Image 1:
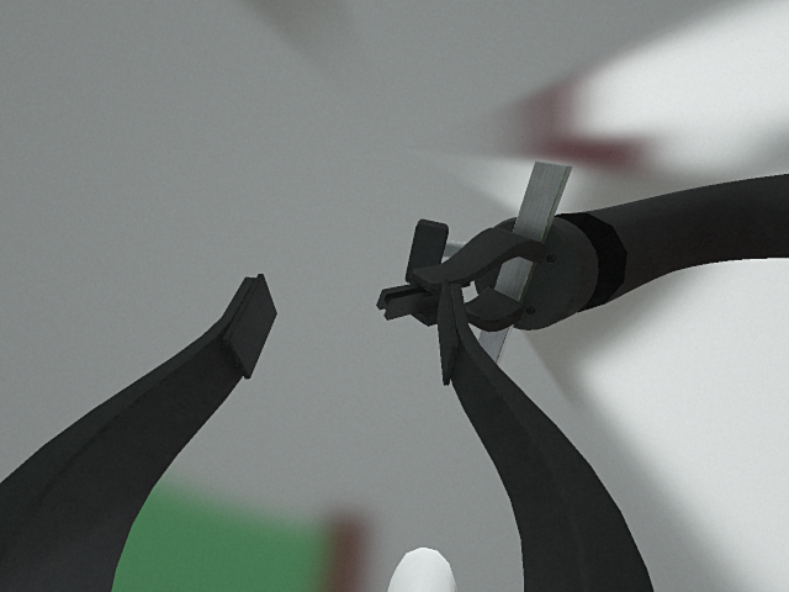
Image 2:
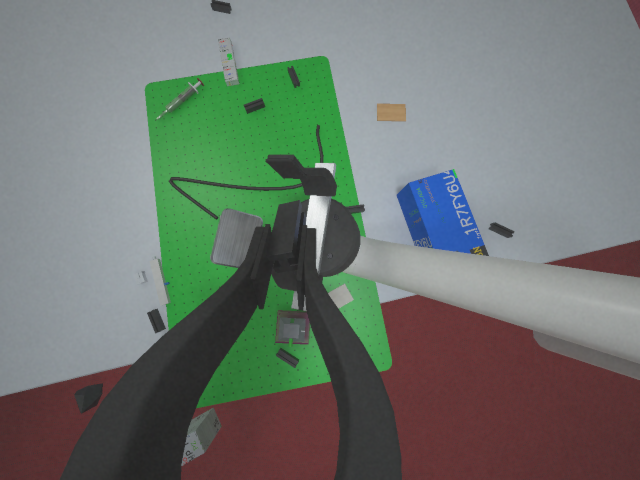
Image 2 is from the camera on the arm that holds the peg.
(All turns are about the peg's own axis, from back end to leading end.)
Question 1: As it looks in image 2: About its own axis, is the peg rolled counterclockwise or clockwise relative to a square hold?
counterclockwise

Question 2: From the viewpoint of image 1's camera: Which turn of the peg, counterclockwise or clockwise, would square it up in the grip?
counterclockwise

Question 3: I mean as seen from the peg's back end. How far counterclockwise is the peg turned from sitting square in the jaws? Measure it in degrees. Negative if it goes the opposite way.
+17

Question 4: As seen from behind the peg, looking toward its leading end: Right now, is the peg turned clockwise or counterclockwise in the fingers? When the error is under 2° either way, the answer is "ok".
counterclockwise
